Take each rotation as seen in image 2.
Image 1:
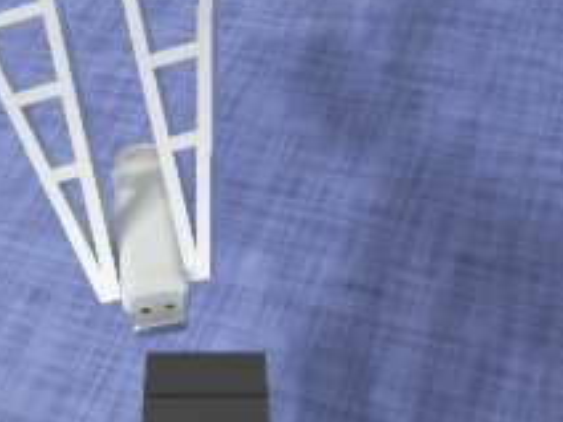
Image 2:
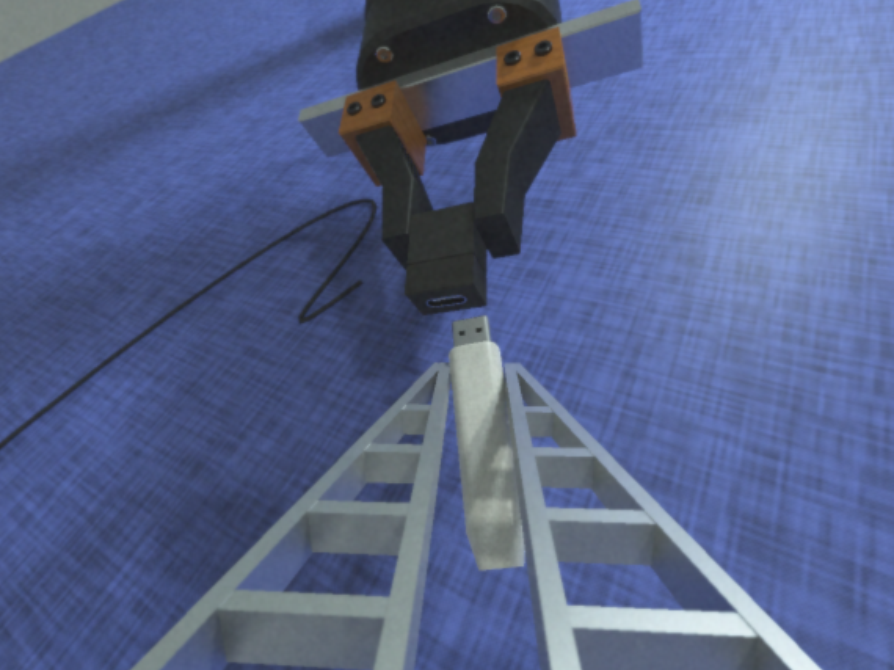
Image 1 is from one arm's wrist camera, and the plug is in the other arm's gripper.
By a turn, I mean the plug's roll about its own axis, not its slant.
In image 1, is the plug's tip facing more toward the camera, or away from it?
toward
